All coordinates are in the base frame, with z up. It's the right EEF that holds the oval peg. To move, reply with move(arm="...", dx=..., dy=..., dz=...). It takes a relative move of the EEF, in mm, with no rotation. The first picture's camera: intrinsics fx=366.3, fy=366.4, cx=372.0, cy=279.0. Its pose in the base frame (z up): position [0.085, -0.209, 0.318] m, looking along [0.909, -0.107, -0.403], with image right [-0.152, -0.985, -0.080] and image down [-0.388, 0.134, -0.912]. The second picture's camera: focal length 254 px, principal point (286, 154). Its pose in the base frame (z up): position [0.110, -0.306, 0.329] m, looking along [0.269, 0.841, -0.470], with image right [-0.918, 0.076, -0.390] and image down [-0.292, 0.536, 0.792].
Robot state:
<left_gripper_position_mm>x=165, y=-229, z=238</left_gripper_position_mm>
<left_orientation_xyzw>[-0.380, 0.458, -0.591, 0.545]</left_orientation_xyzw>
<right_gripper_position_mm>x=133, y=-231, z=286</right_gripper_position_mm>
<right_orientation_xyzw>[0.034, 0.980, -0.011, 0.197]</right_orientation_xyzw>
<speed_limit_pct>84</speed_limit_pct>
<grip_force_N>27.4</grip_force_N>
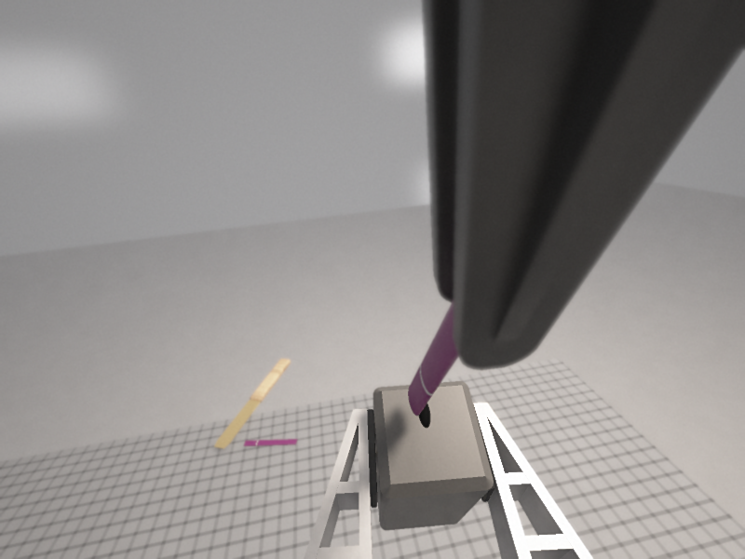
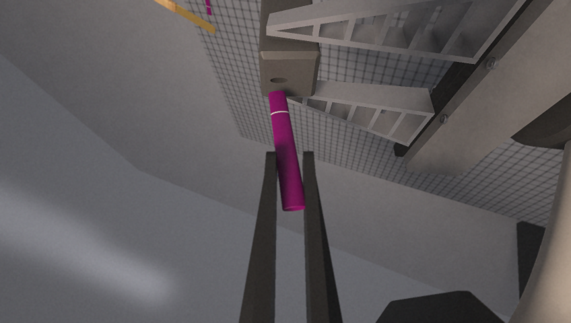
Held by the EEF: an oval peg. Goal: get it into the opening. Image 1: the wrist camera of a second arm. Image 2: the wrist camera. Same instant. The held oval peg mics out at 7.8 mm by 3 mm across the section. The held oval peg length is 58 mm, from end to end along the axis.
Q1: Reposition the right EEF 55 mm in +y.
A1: move(arm="right", dx=0, dy=55, dz=0)

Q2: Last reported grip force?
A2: 27.4 N
